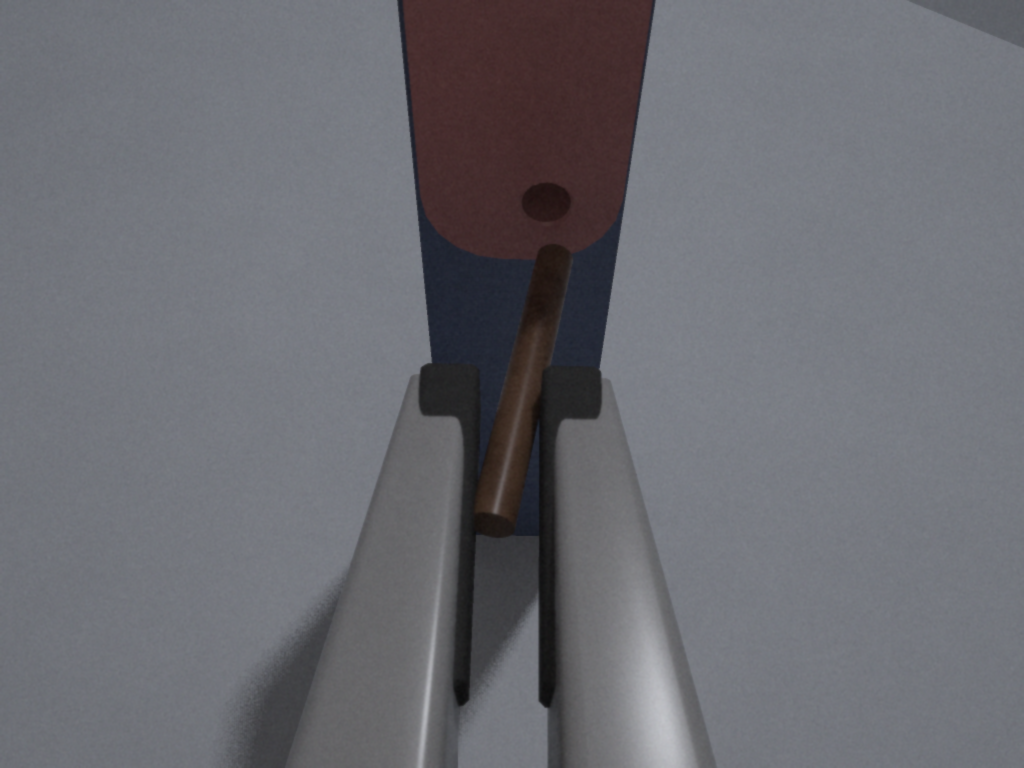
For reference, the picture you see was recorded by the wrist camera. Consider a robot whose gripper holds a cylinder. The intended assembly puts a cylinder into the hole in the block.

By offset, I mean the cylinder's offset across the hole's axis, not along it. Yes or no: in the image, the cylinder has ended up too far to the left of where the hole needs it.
No

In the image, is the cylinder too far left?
No

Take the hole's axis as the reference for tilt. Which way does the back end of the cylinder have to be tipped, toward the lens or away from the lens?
Away from the lens

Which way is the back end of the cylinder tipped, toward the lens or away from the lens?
Toward the lens

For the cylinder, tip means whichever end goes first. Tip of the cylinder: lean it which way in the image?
Left

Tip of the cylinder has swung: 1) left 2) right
2

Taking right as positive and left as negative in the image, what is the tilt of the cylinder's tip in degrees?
9.9°

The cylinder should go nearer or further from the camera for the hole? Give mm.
Nearer, 5 mm.

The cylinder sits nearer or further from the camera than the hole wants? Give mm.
Further, 5 mm.

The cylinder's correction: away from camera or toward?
Toward the camera.
